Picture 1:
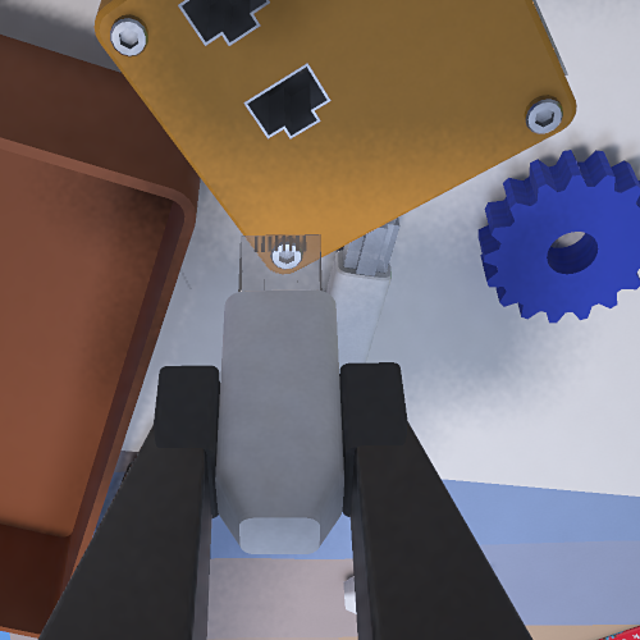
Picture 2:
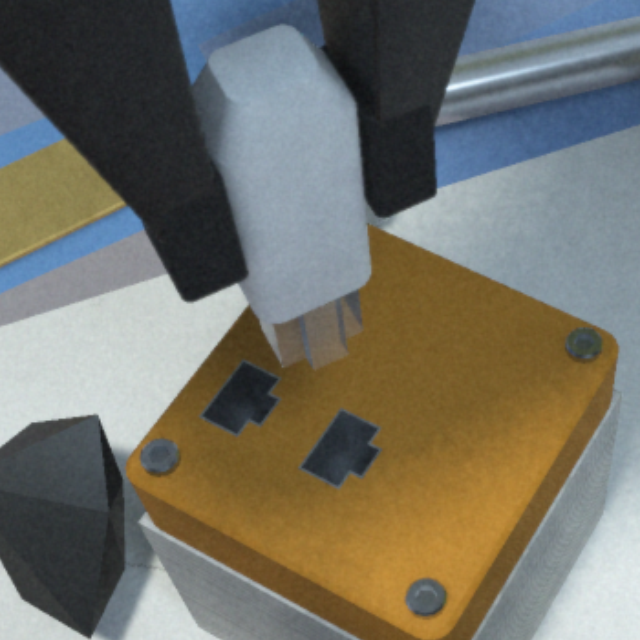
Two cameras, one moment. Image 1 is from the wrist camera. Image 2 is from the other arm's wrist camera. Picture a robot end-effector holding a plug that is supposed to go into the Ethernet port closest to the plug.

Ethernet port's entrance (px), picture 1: (287, 101)
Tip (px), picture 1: (280, 252)
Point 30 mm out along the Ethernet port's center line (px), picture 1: (287, 192)
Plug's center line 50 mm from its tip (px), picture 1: (279, 522)
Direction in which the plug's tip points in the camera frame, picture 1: [0.03, -0.78, 0.62]
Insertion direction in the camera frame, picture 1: [0.03, -0.72, 0.69]
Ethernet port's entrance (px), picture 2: (340, 447)
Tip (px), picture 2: (312, 330)
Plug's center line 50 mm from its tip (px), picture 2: (265, 78)
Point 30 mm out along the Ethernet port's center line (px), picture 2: (316, 346)
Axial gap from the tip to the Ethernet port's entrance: 39.9 mm
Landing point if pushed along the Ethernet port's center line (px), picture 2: (344, 470)
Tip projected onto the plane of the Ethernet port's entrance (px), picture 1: (280, 123)

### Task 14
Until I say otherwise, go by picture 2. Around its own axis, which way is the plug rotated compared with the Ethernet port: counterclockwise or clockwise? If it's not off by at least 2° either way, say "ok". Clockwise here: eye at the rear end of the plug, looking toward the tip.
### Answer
Clockwise

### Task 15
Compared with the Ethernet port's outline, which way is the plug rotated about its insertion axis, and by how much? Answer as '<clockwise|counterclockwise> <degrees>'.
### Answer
clockwise 31

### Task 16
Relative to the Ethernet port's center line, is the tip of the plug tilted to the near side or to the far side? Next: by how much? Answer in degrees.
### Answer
Far side, 5°

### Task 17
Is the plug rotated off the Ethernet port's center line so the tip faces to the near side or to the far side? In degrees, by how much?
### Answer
Far side, 5°

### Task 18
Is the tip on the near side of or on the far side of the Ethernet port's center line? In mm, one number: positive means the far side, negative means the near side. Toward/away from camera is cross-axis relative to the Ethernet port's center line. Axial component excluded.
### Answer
-4.1

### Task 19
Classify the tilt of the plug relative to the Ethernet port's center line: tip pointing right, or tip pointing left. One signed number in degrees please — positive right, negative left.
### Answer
-1
